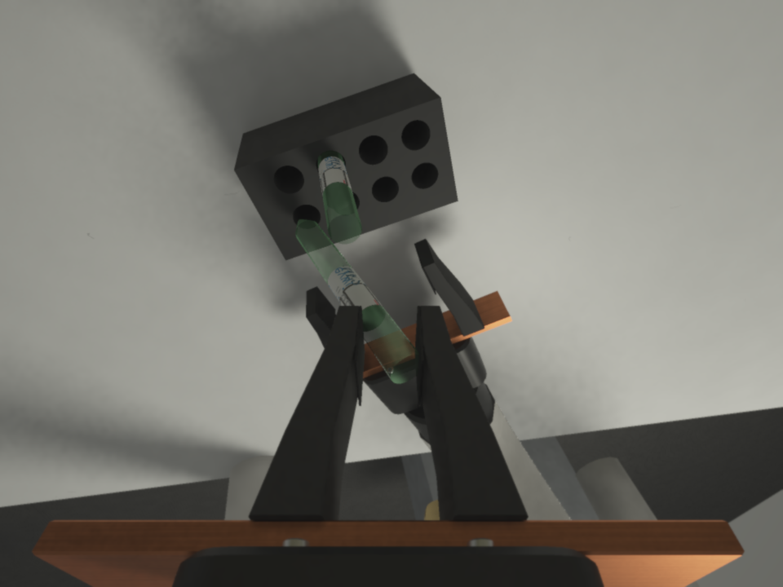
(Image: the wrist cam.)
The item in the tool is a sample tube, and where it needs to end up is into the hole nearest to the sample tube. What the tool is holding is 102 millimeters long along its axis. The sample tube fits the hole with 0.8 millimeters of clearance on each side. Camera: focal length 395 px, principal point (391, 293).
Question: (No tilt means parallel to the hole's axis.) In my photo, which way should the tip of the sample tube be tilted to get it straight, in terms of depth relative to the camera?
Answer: Toward the camera

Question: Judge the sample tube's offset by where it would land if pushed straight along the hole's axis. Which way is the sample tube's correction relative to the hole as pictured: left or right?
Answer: Right

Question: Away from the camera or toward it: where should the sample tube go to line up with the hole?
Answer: Toward it

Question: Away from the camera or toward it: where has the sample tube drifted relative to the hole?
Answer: Away from it

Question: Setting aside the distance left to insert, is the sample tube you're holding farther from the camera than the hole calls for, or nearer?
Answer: Farther

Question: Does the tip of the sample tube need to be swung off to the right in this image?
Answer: Yes.

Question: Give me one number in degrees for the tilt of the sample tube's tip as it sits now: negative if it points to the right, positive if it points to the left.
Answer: +17°
